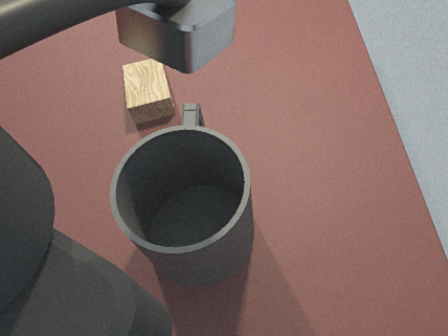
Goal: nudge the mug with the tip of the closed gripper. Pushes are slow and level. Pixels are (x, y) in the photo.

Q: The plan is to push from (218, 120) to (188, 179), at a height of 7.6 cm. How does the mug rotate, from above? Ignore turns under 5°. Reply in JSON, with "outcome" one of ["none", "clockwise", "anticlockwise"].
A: {"outcome": "none"}
